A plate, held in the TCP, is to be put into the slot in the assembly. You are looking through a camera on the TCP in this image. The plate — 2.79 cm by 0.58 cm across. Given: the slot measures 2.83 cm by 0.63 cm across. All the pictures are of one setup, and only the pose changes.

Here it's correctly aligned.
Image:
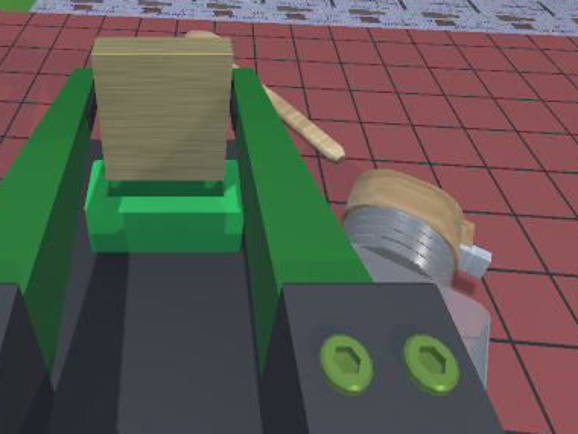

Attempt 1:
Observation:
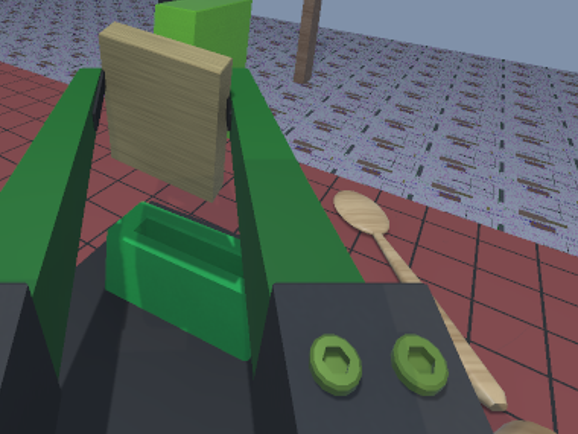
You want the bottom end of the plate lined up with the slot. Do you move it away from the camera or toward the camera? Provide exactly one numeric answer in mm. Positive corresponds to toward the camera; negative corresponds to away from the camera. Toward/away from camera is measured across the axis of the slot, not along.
7
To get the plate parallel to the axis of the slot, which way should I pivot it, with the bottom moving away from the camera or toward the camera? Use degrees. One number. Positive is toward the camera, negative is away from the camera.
20
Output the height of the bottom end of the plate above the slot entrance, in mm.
14 mm

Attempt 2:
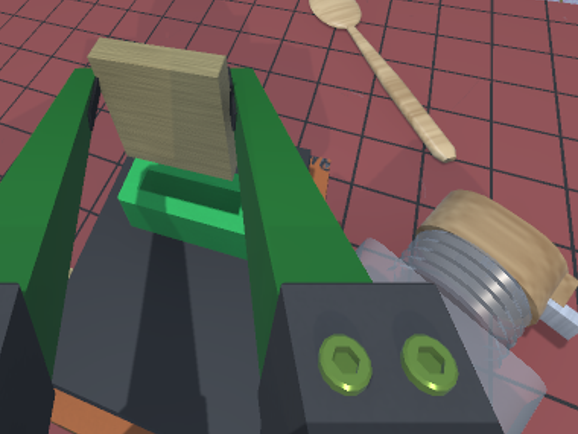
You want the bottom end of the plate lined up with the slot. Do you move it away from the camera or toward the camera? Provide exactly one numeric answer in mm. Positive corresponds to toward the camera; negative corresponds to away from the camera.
0
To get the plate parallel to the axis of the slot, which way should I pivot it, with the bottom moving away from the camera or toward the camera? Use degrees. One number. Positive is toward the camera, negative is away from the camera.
0
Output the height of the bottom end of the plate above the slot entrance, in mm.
16 mm

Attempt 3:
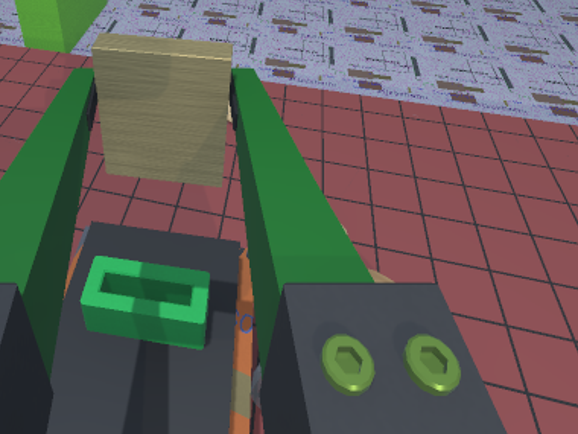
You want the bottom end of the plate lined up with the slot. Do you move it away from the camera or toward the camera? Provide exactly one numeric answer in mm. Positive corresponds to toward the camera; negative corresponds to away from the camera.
-3
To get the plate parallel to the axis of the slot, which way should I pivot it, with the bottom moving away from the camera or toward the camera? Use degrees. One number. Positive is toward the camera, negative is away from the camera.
0
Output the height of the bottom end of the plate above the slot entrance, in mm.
55 mm

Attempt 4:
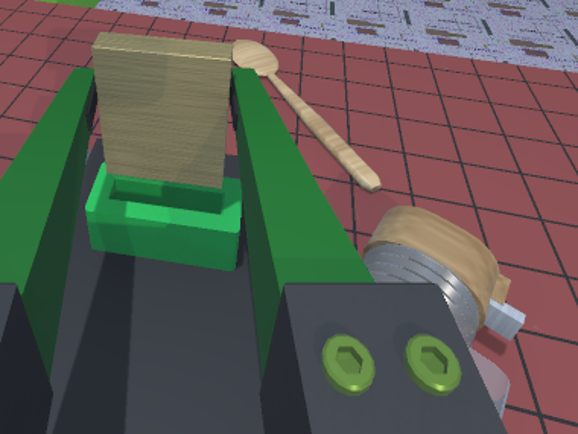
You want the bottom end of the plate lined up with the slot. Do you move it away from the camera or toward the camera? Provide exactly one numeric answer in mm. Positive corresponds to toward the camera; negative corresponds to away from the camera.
0
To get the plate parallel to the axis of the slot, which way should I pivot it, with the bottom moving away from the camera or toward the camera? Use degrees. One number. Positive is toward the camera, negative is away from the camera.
0
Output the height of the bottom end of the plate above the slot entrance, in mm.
9 mm

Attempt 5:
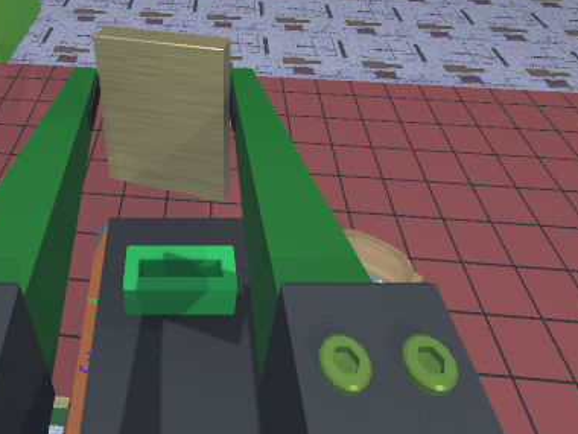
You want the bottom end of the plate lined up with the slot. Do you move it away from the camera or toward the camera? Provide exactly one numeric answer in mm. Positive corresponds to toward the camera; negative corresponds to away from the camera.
-19
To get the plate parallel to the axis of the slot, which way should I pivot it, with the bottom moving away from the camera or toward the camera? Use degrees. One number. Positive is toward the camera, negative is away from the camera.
-10
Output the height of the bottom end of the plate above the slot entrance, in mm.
67 mm

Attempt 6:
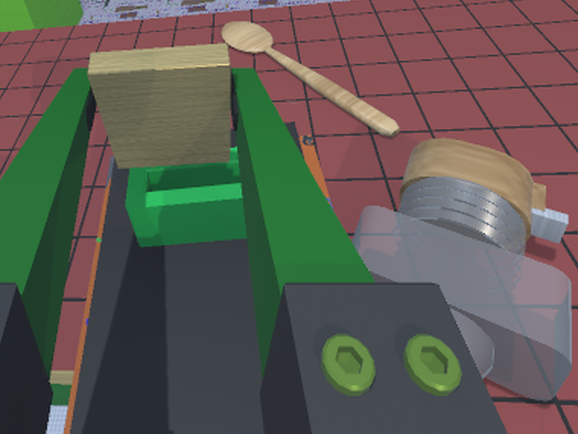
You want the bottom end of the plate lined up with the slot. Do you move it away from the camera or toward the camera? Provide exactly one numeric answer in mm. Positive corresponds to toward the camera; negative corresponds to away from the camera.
5
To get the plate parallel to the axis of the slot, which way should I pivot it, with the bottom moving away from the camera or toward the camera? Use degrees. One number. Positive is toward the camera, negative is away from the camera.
13
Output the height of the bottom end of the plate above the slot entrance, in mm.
4 mm

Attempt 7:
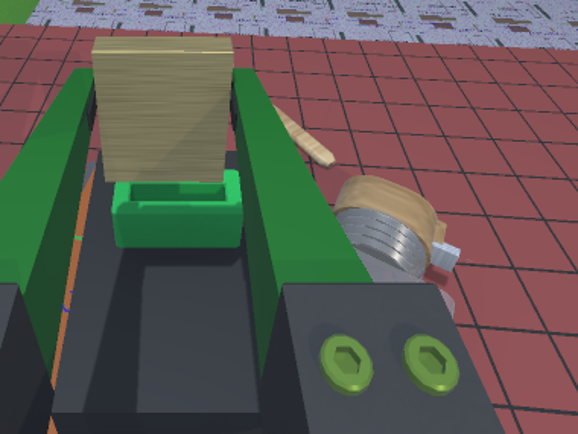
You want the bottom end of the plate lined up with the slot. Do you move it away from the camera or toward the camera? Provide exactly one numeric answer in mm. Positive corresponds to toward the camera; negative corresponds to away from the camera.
-16
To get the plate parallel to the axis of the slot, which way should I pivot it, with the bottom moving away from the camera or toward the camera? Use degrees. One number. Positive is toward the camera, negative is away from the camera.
-1
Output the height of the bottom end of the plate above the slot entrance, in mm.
26 mm
